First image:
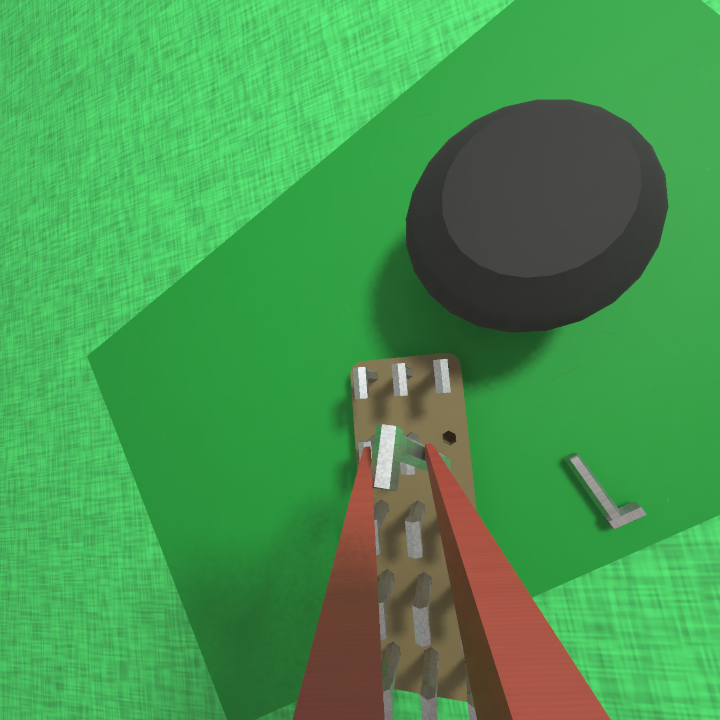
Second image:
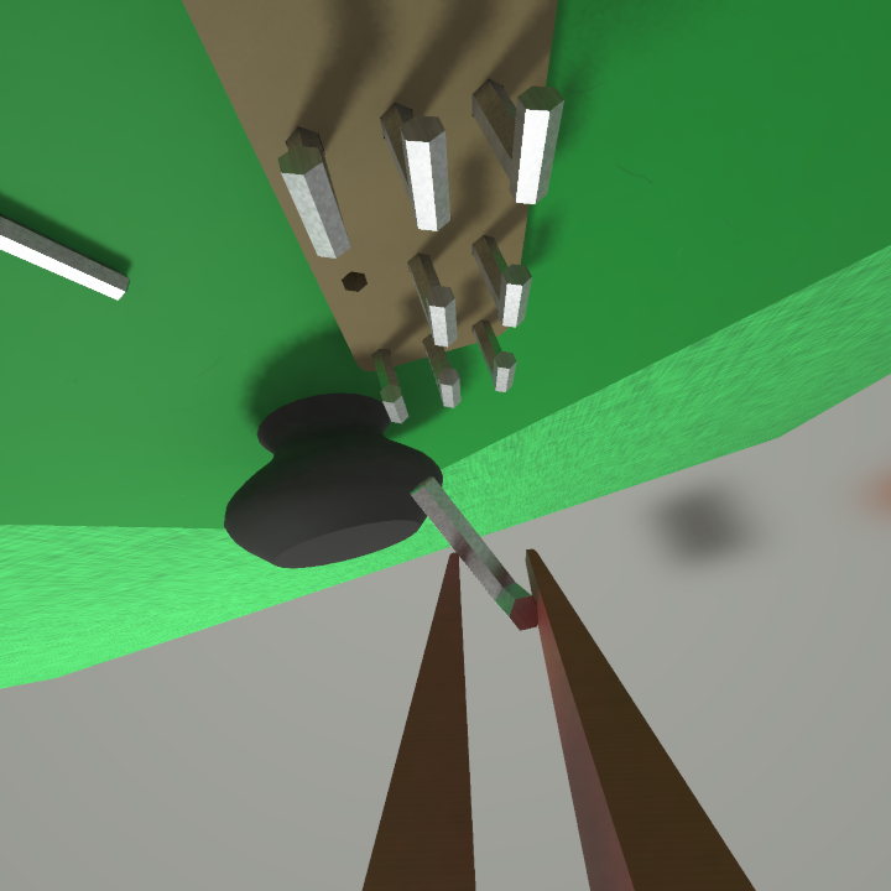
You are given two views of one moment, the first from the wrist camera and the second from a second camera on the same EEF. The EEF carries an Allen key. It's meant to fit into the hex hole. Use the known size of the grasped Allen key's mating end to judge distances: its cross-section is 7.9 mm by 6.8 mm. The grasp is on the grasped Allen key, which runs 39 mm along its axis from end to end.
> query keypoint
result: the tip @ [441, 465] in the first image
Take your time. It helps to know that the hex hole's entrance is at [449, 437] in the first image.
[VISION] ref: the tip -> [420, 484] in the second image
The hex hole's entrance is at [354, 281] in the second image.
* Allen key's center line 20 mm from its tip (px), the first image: [414, 453]
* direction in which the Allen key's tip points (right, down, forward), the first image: [0.60, 0.42, 0.68]
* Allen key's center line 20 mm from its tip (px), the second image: [470, 547]
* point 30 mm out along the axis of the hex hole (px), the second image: [376, 359]
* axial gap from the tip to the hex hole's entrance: 68.2 mm
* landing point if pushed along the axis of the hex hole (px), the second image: [362, 282]
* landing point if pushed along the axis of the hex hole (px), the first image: [444, 435]
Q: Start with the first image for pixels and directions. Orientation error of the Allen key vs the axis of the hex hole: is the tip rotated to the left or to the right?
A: right
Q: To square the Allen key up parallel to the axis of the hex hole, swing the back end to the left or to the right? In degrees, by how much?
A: 23 deg right
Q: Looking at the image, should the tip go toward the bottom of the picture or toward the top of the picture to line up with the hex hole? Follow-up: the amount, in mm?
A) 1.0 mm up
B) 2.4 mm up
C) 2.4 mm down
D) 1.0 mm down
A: D
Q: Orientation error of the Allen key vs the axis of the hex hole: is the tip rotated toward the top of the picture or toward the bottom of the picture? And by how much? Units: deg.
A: 21 deg down
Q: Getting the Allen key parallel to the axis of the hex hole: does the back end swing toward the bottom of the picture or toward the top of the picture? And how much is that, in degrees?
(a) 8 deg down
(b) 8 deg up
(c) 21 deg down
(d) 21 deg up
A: c
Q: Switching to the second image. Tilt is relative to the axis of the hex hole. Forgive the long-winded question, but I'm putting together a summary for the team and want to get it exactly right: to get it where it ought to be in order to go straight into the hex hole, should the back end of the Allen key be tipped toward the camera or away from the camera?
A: Toward
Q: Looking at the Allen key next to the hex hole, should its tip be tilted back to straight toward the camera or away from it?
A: Its tip should be tilted back away from the camera.
